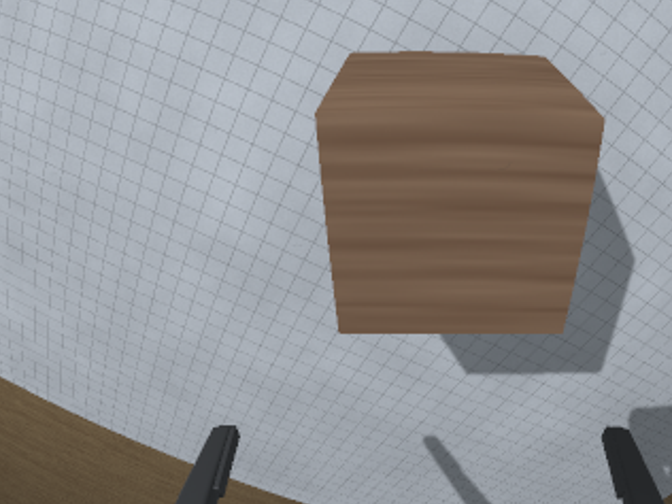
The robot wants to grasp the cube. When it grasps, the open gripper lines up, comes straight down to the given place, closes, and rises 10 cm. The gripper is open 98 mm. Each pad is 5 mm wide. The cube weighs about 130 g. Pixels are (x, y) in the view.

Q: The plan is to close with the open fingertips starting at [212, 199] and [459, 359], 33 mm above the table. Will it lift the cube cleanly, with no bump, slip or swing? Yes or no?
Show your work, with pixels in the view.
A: Way in: clear.
Between the pads: nothing. They close 2 mm to the side of it.
Answer: No
